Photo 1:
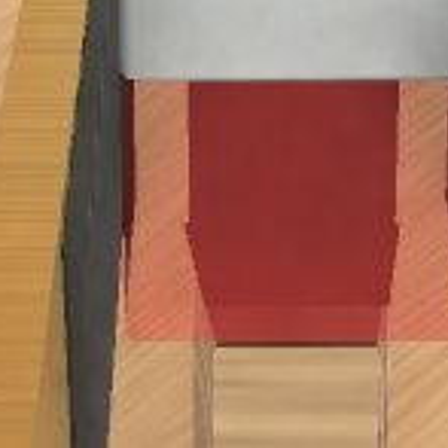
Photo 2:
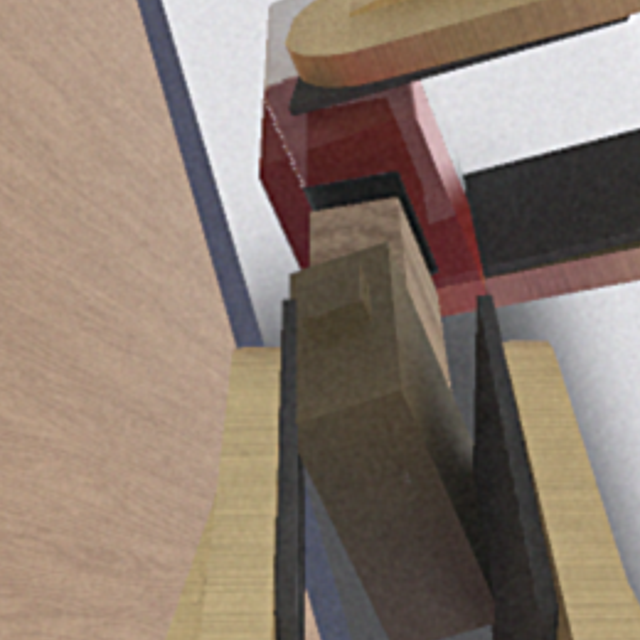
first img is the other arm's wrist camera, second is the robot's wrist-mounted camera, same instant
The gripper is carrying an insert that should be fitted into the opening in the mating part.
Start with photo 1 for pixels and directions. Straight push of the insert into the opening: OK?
Yes. It's lined up and straight, so slide it straight in.
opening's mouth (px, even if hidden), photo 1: (294, 263)
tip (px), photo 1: (294, 309)
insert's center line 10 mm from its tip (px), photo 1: (293, 416)
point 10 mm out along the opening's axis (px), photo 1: (292, 373)
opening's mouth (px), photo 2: (374, 236)
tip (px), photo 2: (376, 256)
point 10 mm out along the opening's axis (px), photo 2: (378, 284)
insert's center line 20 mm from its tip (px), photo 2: (385, 363)
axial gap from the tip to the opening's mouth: 4.1 mm
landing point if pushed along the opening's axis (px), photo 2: (374, 237)
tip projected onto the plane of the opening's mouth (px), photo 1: (295, 263)

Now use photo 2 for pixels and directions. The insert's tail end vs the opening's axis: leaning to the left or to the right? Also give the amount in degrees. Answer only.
0°

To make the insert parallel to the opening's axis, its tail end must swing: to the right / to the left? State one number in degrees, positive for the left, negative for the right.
0
